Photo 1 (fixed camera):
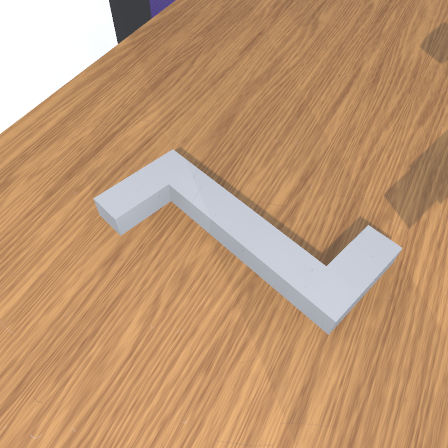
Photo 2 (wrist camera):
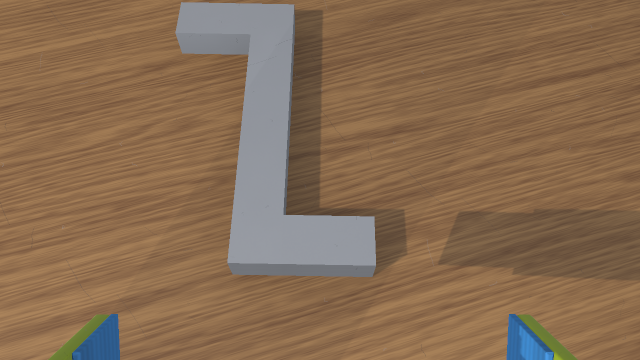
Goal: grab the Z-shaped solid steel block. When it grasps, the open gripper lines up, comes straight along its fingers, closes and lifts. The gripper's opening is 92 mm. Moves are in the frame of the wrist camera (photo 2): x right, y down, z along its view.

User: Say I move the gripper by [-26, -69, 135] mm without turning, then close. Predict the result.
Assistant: The fingers miss it, and close on air.

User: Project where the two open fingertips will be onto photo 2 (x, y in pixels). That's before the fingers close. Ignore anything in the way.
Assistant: [172, 126] and [357, 127]

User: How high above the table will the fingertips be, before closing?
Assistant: 25 mm

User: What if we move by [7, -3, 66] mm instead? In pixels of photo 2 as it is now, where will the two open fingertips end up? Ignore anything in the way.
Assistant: [210, 287] and [460, 287]
